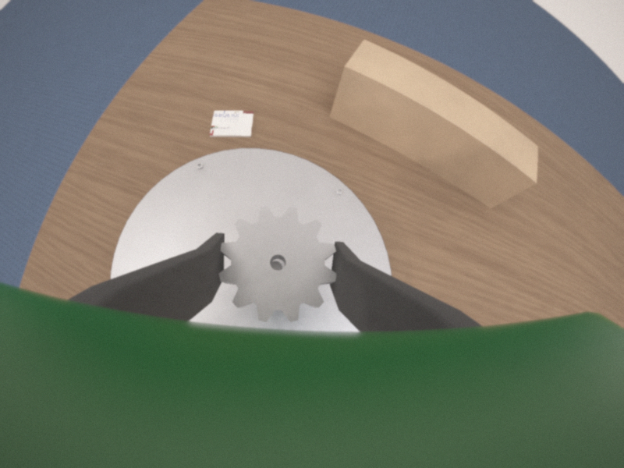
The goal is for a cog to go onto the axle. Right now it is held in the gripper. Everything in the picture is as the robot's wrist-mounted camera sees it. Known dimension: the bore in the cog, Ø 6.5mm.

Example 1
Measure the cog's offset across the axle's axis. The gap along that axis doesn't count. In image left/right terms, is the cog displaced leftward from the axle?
No
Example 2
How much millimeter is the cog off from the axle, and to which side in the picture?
0.9 mm to the right
